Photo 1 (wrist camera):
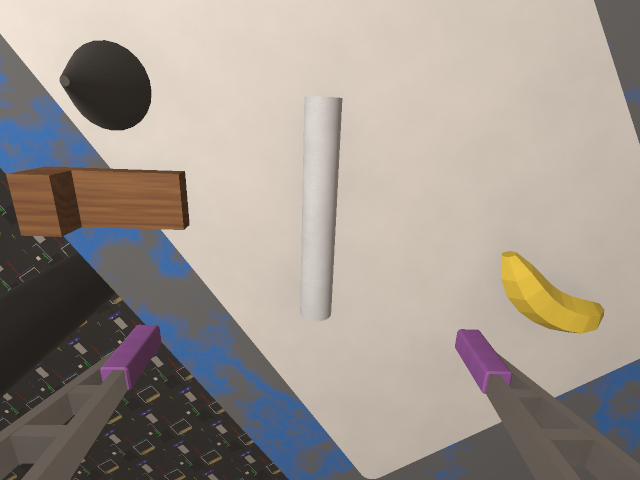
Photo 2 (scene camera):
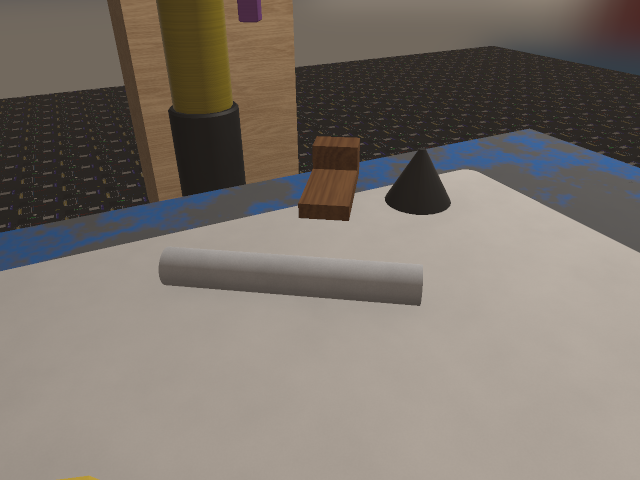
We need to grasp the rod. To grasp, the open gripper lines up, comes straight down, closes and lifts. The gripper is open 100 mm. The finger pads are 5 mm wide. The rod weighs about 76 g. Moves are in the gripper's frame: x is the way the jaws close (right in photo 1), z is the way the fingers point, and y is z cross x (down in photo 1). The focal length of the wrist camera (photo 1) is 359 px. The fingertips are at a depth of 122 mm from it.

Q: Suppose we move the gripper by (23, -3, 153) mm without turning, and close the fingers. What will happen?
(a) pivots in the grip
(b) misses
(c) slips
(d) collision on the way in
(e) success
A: e

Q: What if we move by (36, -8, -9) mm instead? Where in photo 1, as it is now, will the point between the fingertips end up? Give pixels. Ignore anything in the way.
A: (425, 330)

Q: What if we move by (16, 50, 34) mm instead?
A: (342, 385)

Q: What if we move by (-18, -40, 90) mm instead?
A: (280, 175)

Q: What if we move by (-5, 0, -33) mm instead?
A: (288, 411)
